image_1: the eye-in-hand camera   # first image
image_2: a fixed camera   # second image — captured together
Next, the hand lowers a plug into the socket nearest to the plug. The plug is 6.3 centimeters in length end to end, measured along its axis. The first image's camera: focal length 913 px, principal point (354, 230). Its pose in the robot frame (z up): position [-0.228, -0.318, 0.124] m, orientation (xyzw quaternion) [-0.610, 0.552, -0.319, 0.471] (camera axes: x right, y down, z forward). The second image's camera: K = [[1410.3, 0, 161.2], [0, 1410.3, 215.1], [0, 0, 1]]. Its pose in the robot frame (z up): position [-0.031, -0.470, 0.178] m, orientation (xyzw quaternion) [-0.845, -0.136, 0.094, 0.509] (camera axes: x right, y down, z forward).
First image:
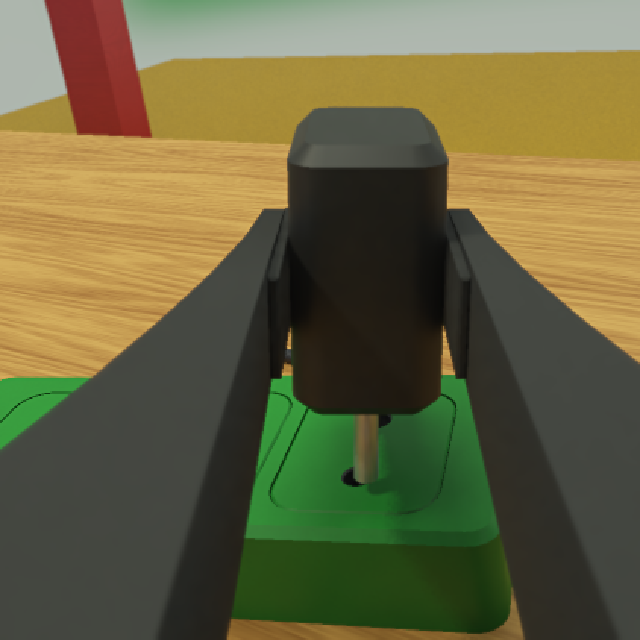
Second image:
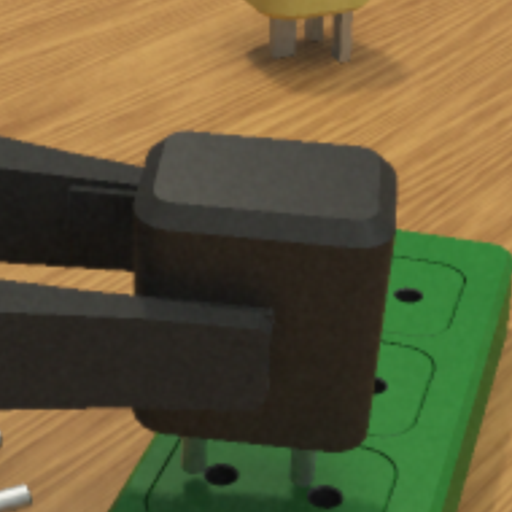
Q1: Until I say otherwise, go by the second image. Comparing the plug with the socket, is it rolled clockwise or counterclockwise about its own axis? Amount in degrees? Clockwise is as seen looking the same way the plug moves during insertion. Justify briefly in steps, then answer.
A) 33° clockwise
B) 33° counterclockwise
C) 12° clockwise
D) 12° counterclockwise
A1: Across its lower end, its midline runs from (181, 465) to (313, 480)
Matched to the socket, that would run from (184, 456) to (310, 490)
So it's rolled about 12° counterclockwise
So: D

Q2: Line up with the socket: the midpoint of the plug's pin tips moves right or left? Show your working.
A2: Lower end at (246, 473), socket at (272, 485)
Gap along the axis ≈ 2.1 mm
Pushed straight in, it lands at (246, 482)
Its miss has a component of 25.8 px left
Scale that way ≈ 5.7 px/mm
Offset = 25.8 / 5.7 = 4.5 mm
So: right

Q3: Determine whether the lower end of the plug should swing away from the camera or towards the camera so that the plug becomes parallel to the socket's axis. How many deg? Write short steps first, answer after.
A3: Lower end at (246, 473)
50 mm back along its center line: (263, 245)
If it were straight, that would be at (249, 221)
The difference has a component of 20.2 px towards the camera
At about 3.03 px/mm, that's 20.2 / 3.03 = 6.7 mm
Its top leans asin(6.7 / 50) = 8° that way, so its lower end points away from the camera
So: 8° towards

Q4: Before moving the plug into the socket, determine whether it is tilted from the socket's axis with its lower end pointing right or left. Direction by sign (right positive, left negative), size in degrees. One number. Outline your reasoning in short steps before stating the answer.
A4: Lower end at (246, 473)
50 mm back along its center line: (263, 245)
If it were straight, that would be at (249, 221)
The difference has a component of 14.4 px right
At about 6.38 px/mm, that's 14.4 / 6.38 = 2.3 mm
Its top leans asin(2.3 / 50) = 3° that way, so its lower end points left
So: -3

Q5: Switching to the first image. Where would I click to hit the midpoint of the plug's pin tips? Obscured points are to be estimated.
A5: (365, 451)

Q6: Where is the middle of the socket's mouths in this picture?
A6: (367, 446)

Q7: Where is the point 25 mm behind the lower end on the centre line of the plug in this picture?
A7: (365, 331)

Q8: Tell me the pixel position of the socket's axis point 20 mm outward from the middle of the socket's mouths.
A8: (354, 357)

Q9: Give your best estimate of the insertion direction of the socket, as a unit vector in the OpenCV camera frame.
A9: [0.13, 0.93, 0.35]

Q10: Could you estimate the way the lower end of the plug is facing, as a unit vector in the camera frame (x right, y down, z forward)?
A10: [0.00, 0.95, 0.30]

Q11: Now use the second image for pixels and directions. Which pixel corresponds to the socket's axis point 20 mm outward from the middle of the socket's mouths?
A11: (274, 391)

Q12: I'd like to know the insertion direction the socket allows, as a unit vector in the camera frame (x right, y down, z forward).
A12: [0.02, 0.89, 0.46]

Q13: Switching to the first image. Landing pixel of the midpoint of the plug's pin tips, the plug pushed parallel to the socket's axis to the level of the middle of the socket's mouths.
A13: (366, 460)
